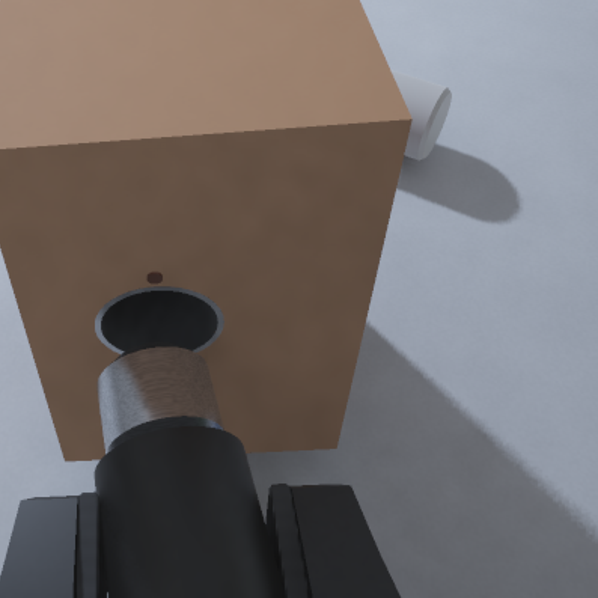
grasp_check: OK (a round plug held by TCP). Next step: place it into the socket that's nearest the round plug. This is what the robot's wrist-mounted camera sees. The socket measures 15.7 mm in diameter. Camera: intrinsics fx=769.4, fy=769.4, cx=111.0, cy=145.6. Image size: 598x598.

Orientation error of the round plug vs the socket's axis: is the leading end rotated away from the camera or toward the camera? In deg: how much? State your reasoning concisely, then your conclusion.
If it were straight, the round plug would be seen about 59° from end-on
It's seen about 59° from end-on
Its rear end leans 59 - 59 = 0°
Answer: 0 degrees

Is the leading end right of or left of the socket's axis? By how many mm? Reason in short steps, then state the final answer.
Leading end at (150, 364), socket at (159, 325)
Gap along the axis ≈ 3.3 mm
Pushed straight in, it lands at (149, 343)
Its miss has a component of 11.0 px left
Scale that way ≈ 7.37 px/mm
Offset = 11.0 / 7.37 = 1.5 mm
Answer: Left, 1.5 mm

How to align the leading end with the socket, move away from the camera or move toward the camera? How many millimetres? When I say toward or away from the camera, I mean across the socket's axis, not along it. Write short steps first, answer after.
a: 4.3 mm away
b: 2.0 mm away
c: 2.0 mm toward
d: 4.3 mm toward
Leading end at (150, 364), socket at (159, 325)
Gap along the axis ≈ 3.3 mm
Pushed straight in, it lands at (149, 343)
Its miss has a component of 17.9 px away from the camera
Scale that way ≈ 4.14 px/mm
Offset = 17.9 / 4.14 = 4.3 mm
Answer: d

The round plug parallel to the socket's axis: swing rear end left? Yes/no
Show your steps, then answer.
Leading end at (150, 364)
20 mm back along its center line: (179, 515)
If it were straight, that would be at (157, 519)
The difference has a component of 22.6 px right
At about 8.67 px/mm, that's 22.6 / 8.67 = 2.6 mm
Its rear end leans asin(2.6 / 20) = 7° that way, so its leading end points left
Answer: Yes

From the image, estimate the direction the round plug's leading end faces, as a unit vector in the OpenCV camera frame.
[-0.13, -0.66, 0.74]

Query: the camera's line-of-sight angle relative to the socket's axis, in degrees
56 degrees

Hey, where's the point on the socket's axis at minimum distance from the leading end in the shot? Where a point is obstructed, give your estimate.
(160, 346)

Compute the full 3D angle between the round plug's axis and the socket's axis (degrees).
8 degrees
